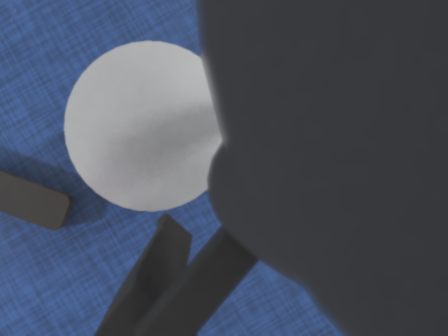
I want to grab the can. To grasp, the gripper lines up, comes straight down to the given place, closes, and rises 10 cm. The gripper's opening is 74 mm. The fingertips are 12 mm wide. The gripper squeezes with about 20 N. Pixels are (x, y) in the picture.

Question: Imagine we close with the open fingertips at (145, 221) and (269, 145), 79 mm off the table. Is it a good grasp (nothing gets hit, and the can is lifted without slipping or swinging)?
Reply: No
